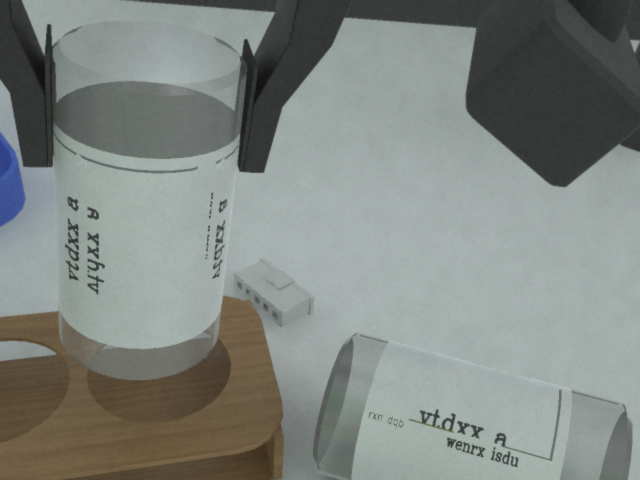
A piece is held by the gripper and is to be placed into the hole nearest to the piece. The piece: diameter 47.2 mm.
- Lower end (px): (140,331)
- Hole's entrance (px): (159,368)
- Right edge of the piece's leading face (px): (210,328)
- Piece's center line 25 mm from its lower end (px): (143,264)
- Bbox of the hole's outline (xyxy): [87, 321, 230, 422]
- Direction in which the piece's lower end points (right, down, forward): [-0.15, 0.84, 0.52]
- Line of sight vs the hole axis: 45°
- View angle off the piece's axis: 50°
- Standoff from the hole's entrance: 28.6 mm
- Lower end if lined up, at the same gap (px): (154,304)
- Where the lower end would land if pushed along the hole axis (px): (147,396)
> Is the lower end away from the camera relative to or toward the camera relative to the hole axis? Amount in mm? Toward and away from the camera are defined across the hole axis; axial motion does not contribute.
Toward, 12.1 mm
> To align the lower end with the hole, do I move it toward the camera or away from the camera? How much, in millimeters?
Away, 12.1 mm
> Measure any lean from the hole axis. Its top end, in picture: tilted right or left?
right
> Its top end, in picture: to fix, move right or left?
left
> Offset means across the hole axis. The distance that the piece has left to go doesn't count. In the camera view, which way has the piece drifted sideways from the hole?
To the left
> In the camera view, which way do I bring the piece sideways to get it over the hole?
To the right
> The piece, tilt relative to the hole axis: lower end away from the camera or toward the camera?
Toward
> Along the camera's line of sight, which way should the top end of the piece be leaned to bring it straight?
Toward the camera
